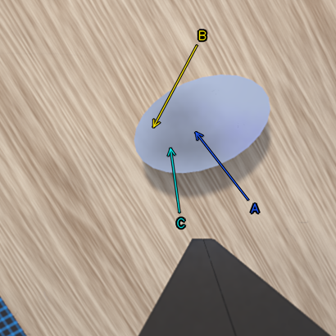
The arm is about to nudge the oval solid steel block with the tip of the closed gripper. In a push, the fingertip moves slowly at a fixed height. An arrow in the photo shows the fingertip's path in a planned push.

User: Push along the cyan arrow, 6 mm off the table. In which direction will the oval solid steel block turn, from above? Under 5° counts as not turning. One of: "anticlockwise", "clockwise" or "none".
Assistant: clockwise
